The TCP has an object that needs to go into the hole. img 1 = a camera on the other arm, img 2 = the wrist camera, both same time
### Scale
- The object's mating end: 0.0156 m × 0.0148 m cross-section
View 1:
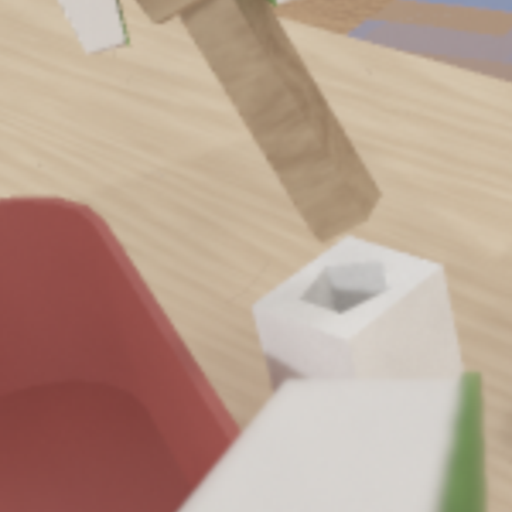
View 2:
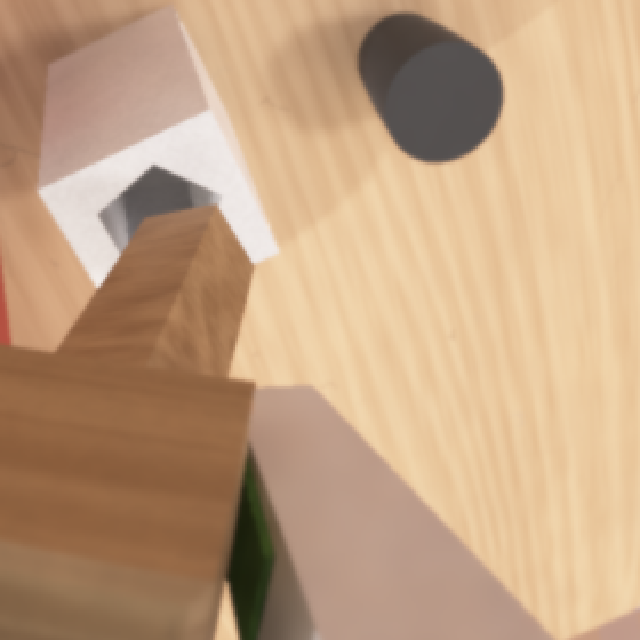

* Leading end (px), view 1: (345, 217)
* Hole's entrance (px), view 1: (347, 285)
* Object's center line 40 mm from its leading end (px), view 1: (240, 44)
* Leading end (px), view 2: (192, 258)
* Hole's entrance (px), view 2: (162, 222)
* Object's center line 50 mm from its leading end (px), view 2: (99, 464)
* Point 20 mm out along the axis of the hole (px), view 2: (175, 302)
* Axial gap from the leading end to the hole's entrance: 13.1 mm
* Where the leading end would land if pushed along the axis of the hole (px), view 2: (182, 210)
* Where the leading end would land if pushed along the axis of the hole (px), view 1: (358, 275)
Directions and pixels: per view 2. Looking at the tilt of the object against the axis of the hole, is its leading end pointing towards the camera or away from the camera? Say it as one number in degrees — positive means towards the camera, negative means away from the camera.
-15
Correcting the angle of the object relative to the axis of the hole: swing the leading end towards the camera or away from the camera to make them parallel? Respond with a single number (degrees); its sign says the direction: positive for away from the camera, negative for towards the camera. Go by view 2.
-15
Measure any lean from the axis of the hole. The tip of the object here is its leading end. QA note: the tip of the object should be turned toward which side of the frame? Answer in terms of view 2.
Left
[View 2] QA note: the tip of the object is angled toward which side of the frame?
Right
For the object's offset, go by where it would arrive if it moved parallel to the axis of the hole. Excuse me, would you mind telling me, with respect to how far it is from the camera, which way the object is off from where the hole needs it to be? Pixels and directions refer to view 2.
Too near the camera
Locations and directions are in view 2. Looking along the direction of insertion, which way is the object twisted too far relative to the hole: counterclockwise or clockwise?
clockwise
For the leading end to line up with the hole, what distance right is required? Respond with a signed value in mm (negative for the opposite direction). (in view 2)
-3.2
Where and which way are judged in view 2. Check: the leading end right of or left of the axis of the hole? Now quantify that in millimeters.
Right, 3.2 mm
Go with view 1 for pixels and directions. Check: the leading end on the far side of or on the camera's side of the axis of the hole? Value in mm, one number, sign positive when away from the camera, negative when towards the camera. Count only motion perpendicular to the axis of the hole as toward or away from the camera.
2.6
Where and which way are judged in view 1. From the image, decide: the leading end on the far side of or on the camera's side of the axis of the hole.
Far side
